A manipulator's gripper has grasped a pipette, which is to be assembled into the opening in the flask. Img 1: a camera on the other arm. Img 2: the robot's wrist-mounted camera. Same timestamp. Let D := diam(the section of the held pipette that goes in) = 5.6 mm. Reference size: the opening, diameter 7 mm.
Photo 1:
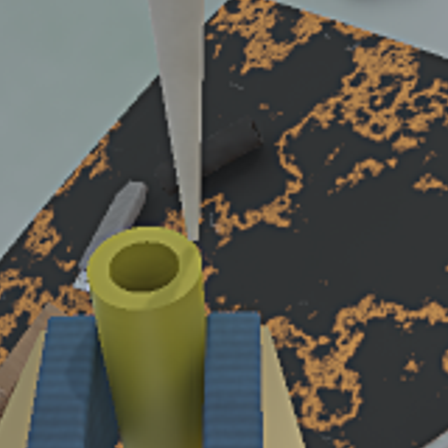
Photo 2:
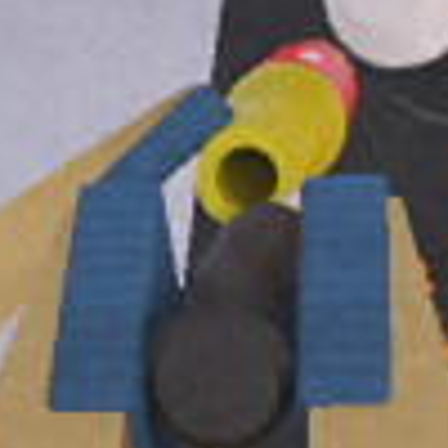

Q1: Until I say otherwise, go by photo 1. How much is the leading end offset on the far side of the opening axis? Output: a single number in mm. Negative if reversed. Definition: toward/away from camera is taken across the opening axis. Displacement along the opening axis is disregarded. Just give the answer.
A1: 2.2
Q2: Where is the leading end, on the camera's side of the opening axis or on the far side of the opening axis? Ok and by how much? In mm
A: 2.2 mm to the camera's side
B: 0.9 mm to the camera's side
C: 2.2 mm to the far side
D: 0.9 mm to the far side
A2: C
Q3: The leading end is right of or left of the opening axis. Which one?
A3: right
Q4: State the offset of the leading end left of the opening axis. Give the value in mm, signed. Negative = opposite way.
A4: -5.1
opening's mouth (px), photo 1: [144, 266]
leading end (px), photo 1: [193, 237]
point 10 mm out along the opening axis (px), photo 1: [133, 189]
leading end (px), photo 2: [295, 193]
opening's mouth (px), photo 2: [247, 177]
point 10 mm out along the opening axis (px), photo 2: [238, 190]
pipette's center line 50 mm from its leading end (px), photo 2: [257, 286]
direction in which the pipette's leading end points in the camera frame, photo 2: [-0.04, -0.19, 0.98]
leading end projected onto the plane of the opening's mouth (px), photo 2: [296, 192]
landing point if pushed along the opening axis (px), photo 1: [194, 244]
